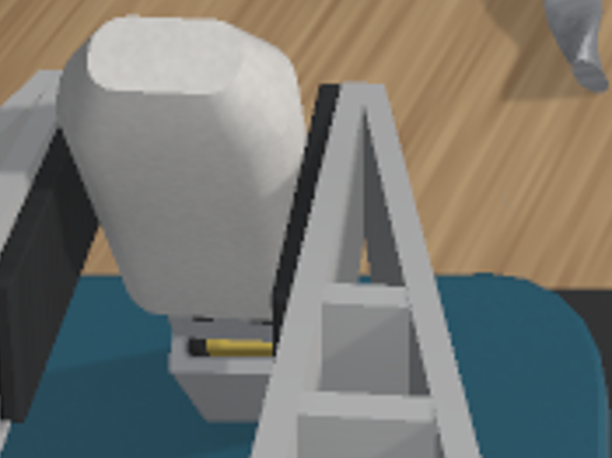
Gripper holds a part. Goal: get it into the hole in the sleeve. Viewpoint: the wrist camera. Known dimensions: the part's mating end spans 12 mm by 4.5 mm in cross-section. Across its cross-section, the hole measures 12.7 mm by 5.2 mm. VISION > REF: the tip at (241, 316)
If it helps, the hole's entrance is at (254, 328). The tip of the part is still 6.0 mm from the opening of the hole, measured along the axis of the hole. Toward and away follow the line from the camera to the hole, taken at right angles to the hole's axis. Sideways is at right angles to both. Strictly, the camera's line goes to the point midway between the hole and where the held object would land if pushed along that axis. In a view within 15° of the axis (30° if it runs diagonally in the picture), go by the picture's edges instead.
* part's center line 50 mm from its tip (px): (168, 66)
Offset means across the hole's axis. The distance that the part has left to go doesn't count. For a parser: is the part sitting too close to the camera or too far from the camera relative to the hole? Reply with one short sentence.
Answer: It is too close to the camera.
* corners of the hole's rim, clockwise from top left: (193, 301), (322, 301), (317, 356), (186, 356)
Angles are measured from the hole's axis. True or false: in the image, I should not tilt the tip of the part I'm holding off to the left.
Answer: True
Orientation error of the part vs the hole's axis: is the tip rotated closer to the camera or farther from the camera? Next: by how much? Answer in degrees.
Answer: farther, 3.7 degrees
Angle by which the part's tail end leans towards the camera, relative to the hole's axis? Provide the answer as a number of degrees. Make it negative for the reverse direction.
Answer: 3.7
